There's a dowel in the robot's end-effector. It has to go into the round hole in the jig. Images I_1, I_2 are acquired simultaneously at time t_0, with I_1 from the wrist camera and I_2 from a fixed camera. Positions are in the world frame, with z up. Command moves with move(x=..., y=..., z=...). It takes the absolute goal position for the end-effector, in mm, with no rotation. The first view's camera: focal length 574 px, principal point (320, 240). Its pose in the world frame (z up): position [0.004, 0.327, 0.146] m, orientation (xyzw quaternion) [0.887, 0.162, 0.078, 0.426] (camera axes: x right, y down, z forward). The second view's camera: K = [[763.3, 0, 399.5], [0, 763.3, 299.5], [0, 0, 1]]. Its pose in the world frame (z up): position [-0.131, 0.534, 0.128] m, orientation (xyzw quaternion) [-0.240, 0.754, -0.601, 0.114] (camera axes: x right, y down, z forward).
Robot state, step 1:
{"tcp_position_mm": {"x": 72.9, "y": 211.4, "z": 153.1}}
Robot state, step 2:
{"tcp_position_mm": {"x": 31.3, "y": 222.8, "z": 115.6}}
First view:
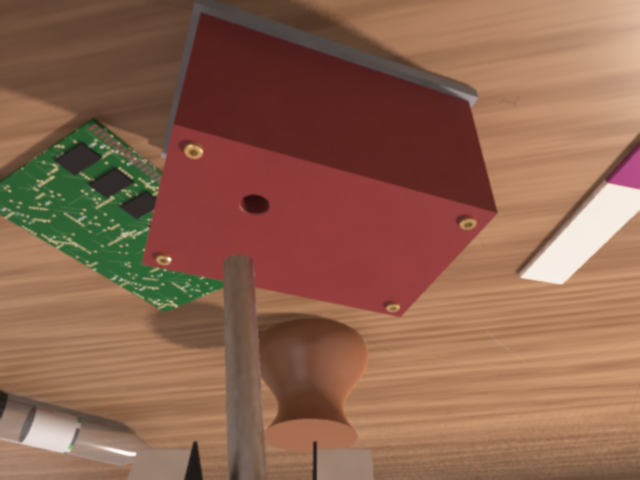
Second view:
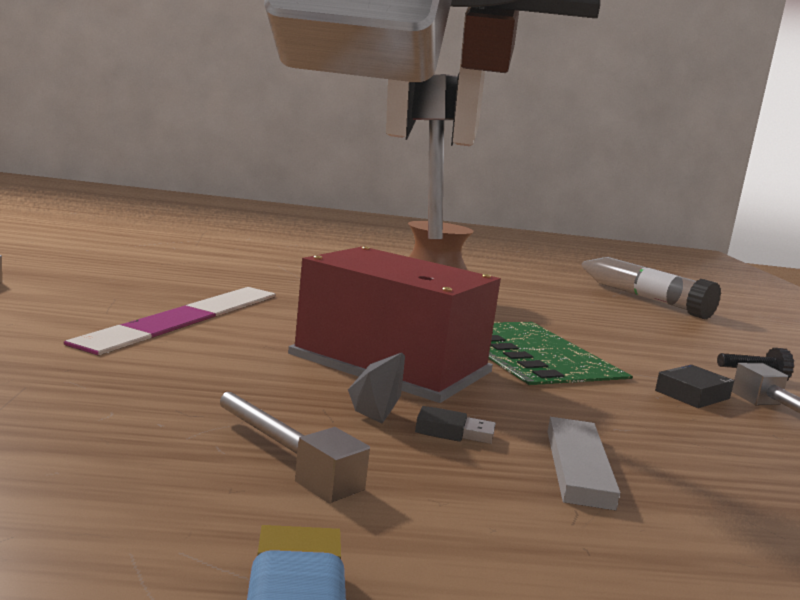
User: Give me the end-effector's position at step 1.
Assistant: {"x": 72.9, "y": 211.4, "z": 153.1}

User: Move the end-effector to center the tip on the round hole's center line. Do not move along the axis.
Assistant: move(x=34.1, y=221.1, z=115.6)

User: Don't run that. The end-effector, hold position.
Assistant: move(x=31.3, y=222.8, z=115.6)
